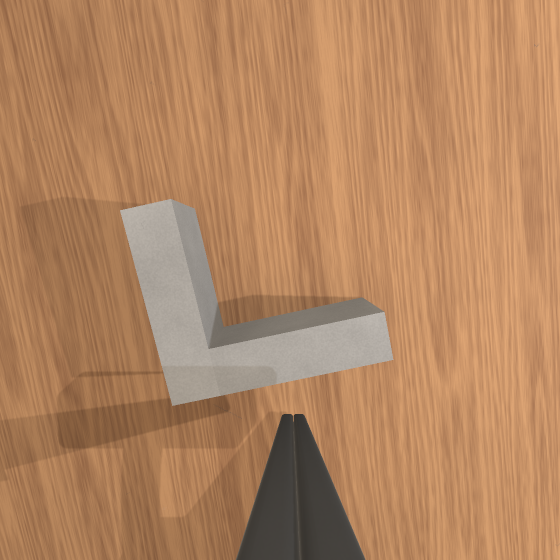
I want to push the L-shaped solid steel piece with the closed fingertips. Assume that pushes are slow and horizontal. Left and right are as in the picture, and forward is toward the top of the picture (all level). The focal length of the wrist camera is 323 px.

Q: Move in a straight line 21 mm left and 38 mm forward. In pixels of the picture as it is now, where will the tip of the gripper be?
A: [242, 333]

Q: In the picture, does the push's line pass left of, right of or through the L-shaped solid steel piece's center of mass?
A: Through it

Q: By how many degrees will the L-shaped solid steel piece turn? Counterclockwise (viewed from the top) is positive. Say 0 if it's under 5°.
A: 0
